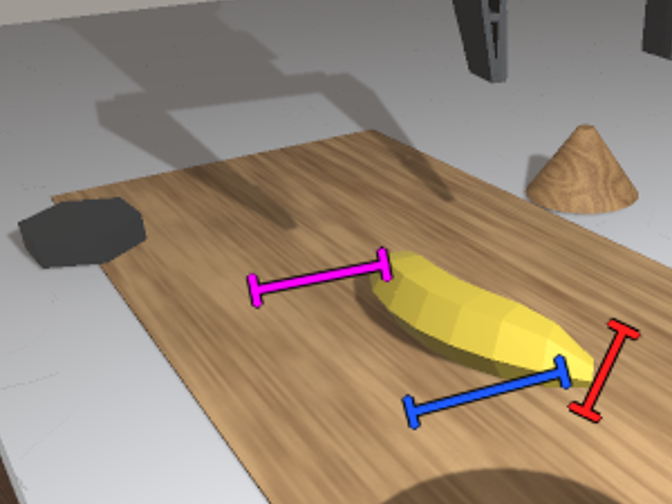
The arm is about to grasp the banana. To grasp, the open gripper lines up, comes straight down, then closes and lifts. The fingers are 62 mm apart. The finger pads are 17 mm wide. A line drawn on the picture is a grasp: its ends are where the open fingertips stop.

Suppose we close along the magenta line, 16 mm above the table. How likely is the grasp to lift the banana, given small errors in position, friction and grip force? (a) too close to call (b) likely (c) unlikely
c
